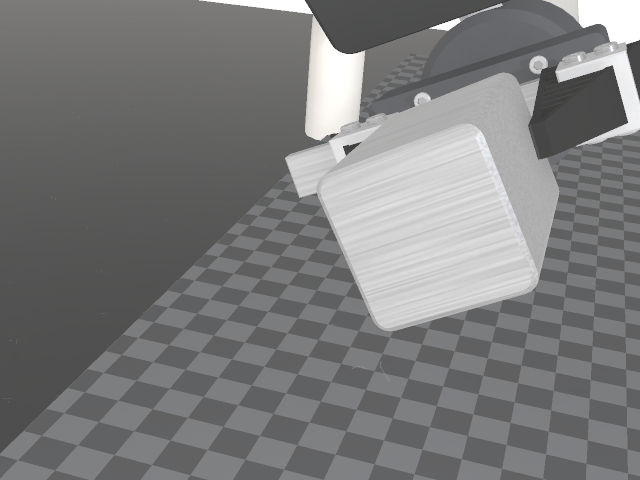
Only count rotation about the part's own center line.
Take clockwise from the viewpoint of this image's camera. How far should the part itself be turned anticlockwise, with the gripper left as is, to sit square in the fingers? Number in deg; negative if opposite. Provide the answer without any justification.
-4.3
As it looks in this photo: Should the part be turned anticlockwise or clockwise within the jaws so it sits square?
clockwise
